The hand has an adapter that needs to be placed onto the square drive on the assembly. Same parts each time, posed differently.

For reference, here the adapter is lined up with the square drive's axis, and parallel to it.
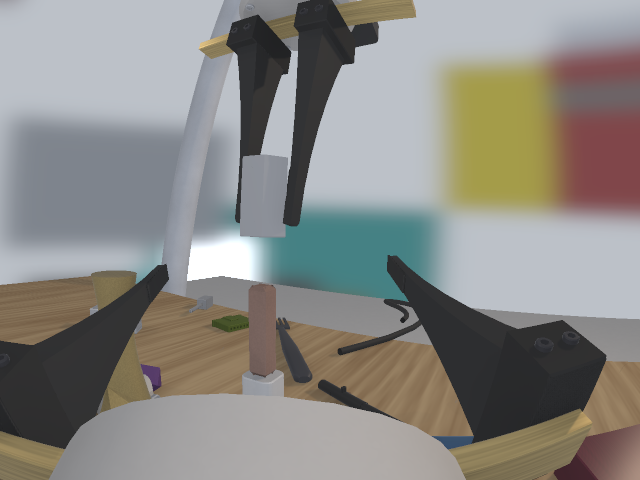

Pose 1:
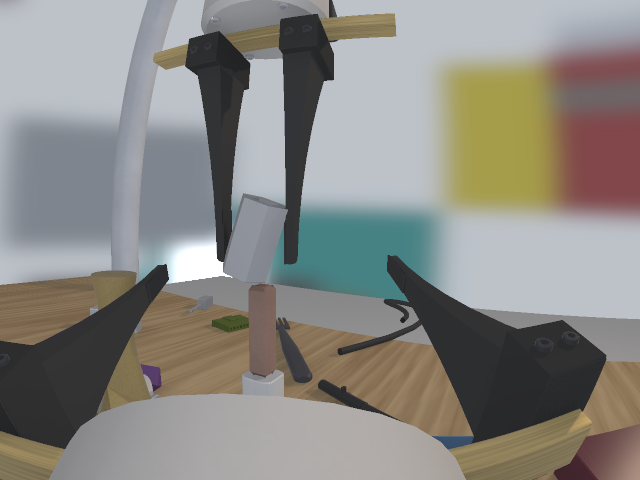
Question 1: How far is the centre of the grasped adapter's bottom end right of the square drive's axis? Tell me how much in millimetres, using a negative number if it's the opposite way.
-8.7
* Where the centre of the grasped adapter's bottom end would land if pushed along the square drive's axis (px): (243, 283)

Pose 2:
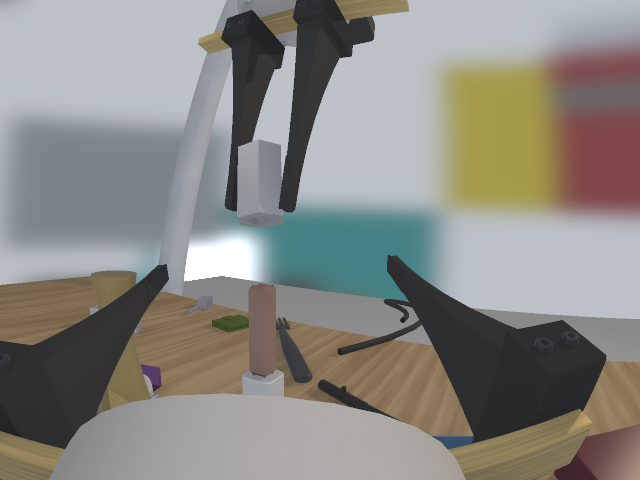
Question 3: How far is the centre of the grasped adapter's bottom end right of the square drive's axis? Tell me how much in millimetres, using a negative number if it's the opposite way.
-1.2
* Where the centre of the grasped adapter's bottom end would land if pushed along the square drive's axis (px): (259, 285)

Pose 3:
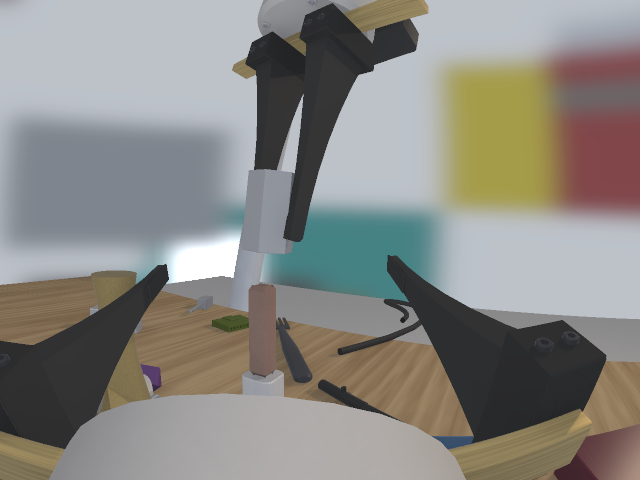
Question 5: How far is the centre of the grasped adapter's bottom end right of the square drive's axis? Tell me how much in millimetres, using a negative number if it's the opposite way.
1.9
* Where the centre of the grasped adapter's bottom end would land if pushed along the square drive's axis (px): (266, 285)

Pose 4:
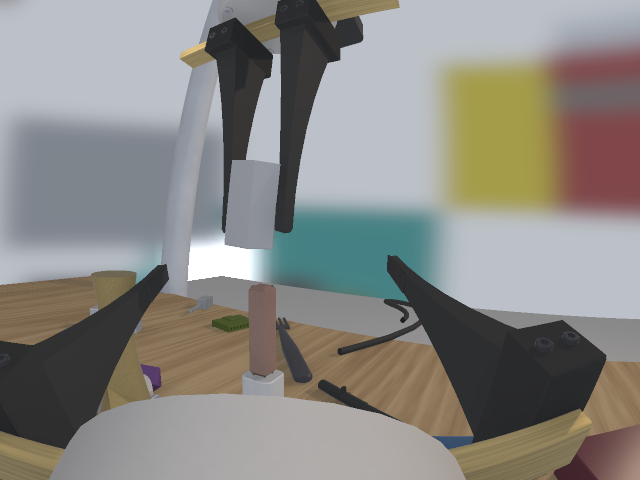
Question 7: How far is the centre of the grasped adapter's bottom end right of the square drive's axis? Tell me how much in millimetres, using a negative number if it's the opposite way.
-6.0
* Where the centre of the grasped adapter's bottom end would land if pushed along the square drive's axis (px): (248, 288)
